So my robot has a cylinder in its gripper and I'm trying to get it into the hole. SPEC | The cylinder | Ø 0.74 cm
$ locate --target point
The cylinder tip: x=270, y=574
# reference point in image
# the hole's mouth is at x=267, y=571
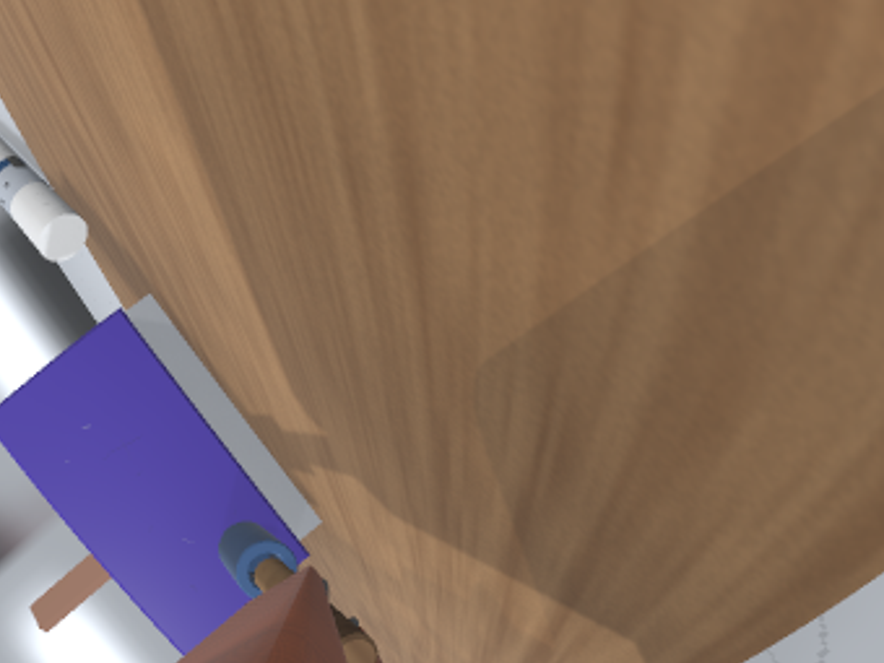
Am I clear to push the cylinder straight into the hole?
Yes. It's lined up and straight, so push it straight in.
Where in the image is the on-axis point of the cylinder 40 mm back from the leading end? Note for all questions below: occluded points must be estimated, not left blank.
x=332, y=636
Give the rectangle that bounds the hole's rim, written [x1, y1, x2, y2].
[249, 553, 285, 589]
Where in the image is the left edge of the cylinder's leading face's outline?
x=256, y=575
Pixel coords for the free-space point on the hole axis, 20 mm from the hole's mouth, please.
x=292, y=597
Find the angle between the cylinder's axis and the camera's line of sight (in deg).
20.0°
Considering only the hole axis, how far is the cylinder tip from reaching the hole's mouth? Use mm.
1.7 mm
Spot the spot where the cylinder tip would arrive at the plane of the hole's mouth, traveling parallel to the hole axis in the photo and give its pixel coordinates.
x=268, y=572
